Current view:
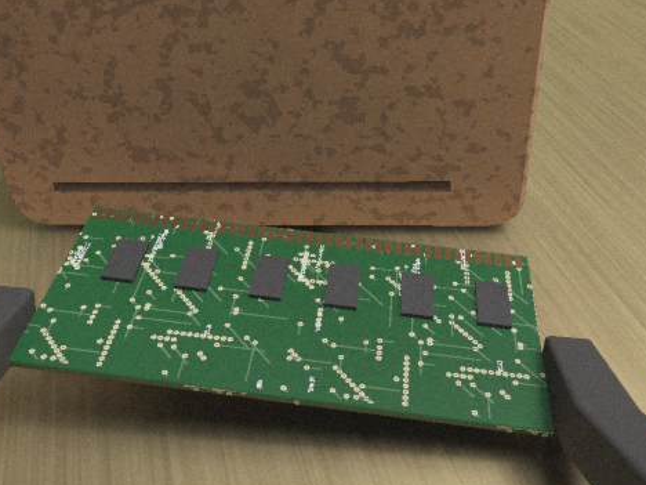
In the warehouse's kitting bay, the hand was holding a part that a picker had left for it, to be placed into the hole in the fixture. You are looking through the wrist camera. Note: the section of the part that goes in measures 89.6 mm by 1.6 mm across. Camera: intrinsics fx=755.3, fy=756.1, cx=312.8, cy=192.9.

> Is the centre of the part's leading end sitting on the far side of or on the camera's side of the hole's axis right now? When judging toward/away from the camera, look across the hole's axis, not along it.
camera's side

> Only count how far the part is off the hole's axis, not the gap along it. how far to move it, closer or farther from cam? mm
farther, 4.0 mm

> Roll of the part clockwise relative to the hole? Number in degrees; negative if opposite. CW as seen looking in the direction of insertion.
6

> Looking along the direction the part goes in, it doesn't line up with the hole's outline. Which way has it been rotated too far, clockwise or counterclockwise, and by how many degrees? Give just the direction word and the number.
clockwise 6

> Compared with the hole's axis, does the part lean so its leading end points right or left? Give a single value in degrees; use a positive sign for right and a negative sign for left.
2

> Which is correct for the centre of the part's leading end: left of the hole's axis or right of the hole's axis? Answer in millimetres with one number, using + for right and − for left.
14.6
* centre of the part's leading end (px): (307, 233)
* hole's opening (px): (246, 187)
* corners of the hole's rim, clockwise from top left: (55, 182), (446, 181), (446, 192), (59, 193)
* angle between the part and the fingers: 17°

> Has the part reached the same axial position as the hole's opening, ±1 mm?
no
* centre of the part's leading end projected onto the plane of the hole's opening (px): (313, 185)
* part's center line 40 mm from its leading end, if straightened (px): (286, 389)
